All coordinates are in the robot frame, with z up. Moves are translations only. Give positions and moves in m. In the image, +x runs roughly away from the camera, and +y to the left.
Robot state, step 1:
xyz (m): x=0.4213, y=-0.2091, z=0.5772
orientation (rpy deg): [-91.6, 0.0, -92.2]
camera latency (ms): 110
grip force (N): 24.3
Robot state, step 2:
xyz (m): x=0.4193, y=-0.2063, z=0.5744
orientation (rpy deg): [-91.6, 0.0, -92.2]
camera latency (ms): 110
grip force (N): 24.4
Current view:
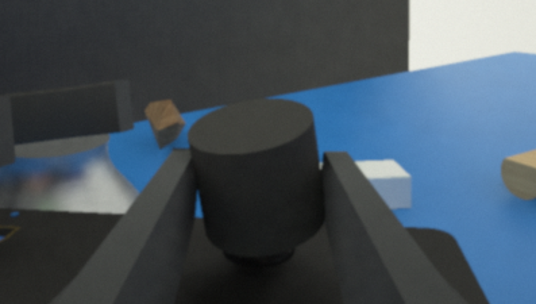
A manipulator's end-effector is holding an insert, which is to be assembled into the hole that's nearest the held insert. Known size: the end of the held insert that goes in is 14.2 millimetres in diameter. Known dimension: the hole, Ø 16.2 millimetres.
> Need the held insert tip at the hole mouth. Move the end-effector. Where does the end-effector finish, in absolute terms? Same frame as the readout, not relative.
x=0.4221, y=-0.2036, z=0.5733
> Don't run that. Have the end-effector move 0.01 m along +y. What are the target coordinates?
x=0.4193, y=-0.1963, z=0.5744
